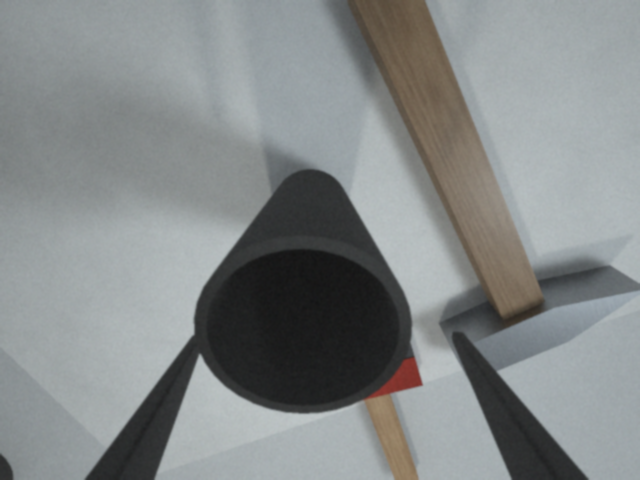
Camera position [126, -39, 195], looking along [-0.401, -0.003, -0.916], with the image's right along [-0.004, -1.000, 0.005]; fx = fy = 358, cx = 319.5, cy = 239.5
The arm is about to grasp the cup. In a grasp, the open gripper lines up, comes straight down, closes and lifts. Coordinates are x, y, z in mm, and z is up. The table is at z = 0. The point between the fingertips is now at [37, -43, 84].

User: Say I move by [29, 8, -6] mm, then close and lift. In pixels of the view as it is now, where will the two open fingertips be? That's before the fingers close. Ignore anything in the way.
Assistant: [177, 263] and [436, 261]

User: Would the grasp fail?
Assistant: No
